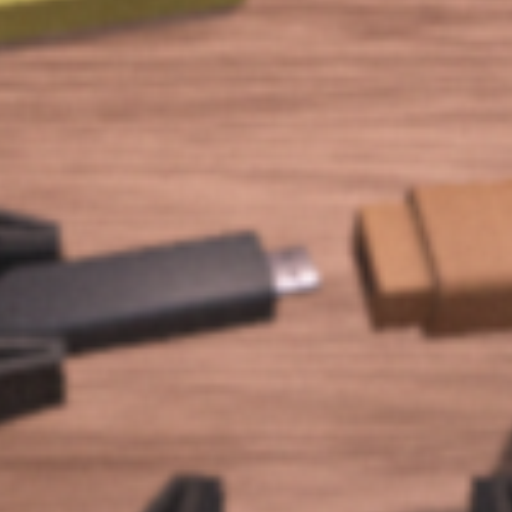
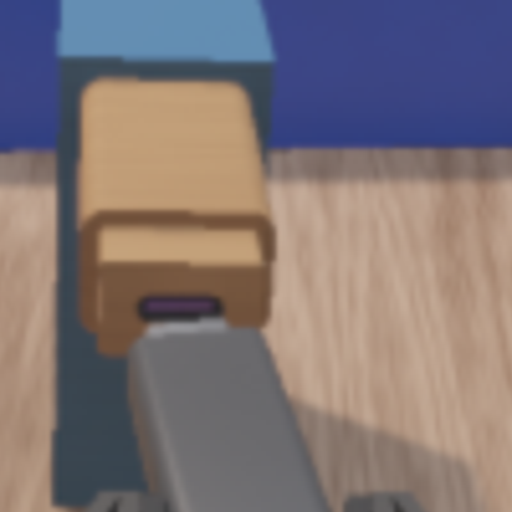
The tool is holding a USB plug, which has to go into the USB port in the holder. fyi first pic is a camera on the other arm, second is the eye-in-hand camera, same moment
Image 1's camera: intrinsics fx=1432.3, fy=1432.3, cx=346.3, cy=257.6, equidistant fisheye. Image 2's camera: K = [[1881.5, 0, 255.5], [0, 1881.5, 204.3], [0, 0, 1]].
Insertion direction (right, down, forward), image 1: [0.97, -0.09, 0.23]

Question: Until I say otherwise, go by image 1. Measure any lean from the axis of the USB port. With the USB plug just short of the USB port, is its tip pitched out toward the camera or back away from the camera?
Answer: Back away from the camera
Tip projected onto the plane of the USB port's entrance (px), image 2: (183, 294)
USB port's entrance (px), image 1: (365, 268)
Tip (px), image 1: (312, 267)

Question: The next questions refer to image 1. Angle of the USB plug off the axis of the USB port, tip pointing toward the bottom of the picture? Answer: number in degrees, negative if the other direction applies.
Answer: -4.3
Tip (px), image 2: (186, 332)
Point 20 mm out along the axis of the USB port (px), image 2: (189, 410)
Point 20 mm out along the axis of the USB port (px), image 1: (230, 280)
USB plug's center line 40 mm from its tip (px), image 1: (36, 314)

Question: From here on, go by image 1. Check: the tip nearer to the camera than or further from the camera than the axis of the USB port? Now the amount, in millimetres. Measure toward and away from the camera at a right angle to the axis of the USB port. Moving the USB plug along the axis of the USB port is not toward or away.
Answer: Nearer, 1.5 mm

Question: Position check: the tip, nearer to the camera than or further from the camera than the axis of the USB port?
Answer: Nearer
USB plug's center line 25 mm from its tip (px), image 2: (228, 471)
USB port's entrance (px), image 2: (180, 309)
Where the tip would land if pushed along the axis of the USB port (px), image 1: (367, 262)
